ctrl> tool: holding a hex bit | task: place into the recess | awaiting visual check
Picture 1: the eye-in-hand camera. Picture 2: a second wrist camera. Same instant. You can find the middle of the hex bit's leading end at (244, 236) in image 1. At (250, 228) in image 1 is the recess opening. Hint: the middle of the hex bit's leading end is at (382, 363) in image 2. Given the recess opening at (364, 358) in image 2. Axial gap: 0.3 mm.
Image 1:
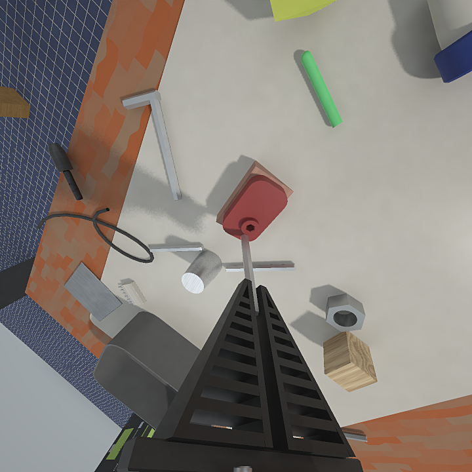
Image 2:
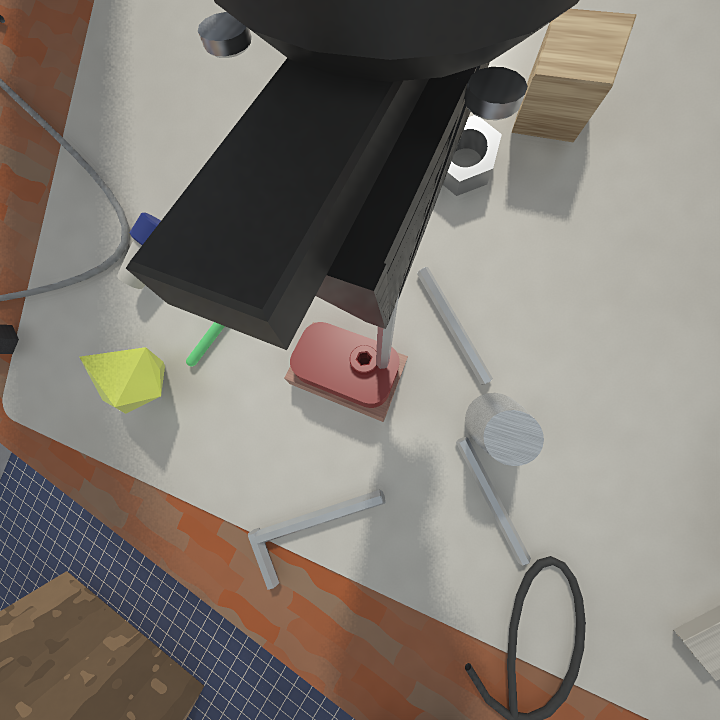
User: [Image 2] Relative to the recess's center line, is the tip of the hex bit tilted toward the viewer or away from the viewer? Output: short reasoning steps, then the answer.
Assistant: Tip at (382, 363)
30 mm back along its center line: (385, 331)
If it were straight, that would be at (383, 335)
The difference has a component of 4.4 px away from the viewer
At about 2.45 px/mm, that's 4.4 / 2.45 = 1.8 mm
Its rear end leans asin(1.8 / 30) = 3° that way, so its tip points toward the viewer
So: Toward

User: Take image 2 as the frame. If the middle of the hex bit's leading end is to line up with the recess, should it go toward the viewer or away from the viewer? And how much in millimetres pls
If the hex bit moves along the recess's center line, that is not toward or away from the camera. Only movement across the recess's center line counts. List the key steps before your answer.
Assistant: Image 2: tip at (382, 363), recess at (364, 358)
Image 1: tip at (244, 236), recess at (250, 228)
Let g be the gap along the axis, d the offset away from image 2's camera, and s the offset to the right in image 2
s ≈ 8.4 mm
In image 2 it looks -3.3 mm out along the axis: 0.36 g + 0.93 d - 0.08 s = -3.3
In image 1 it looks 6.1 mm out along the axis: 0.6 g + 0.21 d + 0.78 s = 6.1
Solving: g = 0.3 mm, d = -2.9 mm
So: 2.9 mm away
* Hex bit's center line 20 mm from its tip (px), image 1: (246, 255)
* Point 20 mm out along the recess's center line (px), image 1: (251, 246)
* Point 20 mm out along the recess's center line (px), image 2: (362, 340)
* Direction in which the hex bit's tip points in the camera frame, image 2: [0.03, 0.40, 0.91]
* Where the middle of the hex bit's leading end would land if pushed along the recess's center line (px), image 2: (382, 363)
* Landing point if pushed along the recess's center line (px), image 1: (244, 236)
